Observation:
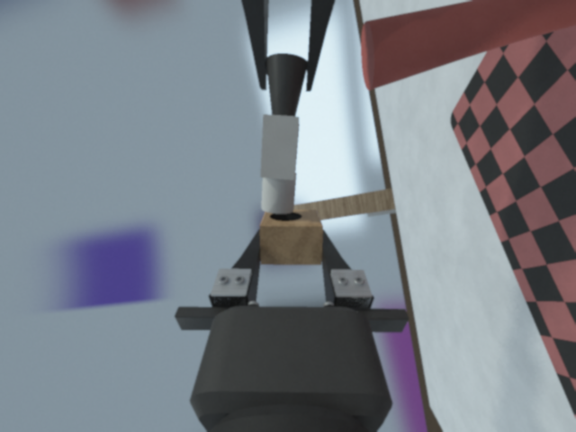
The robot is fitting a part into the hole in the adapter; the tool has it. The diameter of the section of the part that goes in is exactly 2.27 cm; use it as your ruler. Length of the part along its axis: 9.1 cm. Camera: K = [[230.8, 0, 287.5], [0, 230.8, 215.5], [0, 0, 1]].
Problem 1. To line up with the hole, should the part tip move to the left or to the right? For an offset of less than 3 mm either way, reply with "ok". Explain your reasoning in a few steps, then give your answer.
Leading end at [277, 210], hole at [285, 216]
Gap along the axis ≈ 5.0 mm
Pushed straight in, it lands at [277, 216]
Its miss has a component of 8.2 px to the left
Scale that way ≈ 1.41 px/mm
Offset = 8.2 / 1.41 = 5.8 mm
So: Right
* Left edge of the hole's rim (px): [269, 216]
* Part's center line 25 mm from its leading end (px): [279, 173]
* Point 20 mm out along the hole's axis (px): [285, 188]
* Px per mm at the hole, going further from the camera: 0.4
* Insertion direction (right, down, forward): [0.00, 0.96, 0.29]
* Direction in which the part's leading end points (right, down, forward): [-0.07, 0.97, 0.25]
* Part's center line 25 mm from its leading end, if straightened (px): [277, 173]
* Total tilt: 5°
